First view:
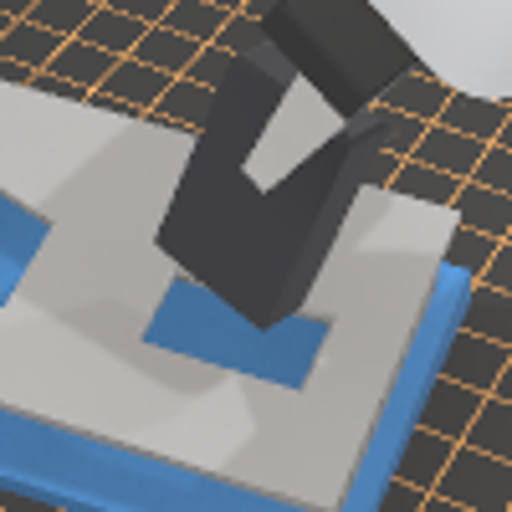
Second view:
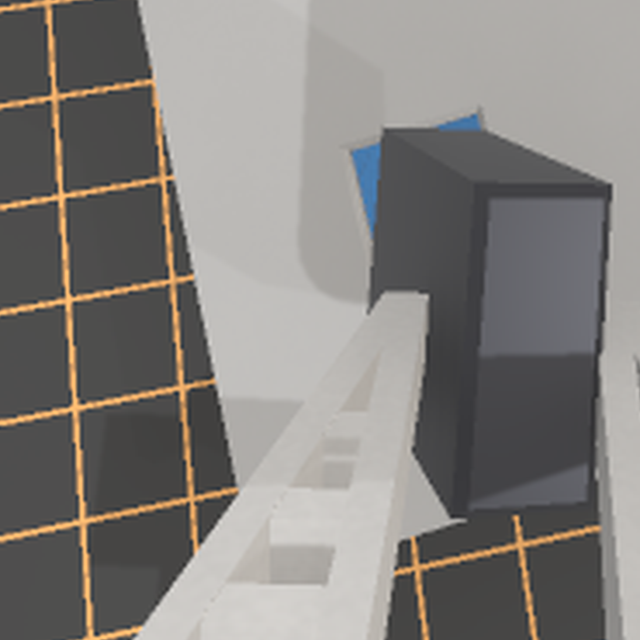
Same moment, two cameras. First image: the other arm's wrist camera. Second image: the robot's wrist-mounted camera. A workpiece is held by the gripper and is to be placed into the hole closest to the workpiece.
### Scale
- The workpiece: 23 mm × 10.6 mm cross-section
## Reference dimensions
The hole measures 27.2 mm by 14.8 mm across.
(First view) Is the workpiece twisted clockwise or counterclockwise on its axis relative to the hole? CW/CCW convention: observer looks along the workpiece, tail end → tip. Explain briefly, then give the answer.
Across its tip, its midline runs from [176, 240] to [275, 320]
Matched to the hole, that would run from [165, 249] to [285, 310]
So it's rolled about 19° clockwise
Final answer: clockwise
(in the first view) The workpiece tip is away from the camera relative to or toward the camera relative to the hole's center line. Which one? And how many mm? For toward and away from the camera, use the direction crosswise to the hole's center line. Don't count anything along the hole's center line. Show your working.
Tip at [225, 279], hole at [235, 327]
Gap along the axis ≈ 11.4 mm
Pushed straight in, it lands at [225, 325]
Its miss has a component of 2.8 px away from the camera
Scale that way ≈ 4.95 px/mm
Offset = 2.8 / 4.95 = 0.6 mm
Final answer: away, 0.6 mm
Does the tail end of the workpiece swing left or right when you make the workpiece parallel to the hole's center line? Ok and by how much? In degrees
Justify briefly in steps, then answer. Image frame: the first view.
Tip at [225, 279]
10 mm back along its center line: [247, 232]
If it were straight, that would be at [224, 238]
The difference has a component of 22.4 px right
At about 6.55 px/mm, that's 22.4 / 6.55 = 3.4 mm
Its tail end leans asin(3.4 / 10) = 20° that way, so its tip points left
Final answer: left, 20°
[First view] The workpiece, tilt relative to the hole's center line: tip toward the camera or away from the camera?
toward
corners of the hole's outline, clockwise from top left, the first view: [174, 270], [331, 318], [299, 388], [138, 337]
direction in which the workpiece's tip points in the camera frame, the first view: [-0.33, 0.76, 0.56]
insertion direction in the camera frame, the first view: [0.01, 0.68, 0.74]
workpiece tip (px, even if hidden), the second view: [423, 244]
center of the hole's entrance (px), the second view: [443, 254]
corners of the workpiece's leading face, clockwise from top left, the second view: [389, 136], [472, 138], [457, 351], [372, 354]
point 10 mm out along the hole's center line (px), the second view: [429, 259]
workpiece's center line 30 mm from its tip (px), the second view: [505, 320]
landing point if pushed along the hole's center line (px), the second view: [439, 239]
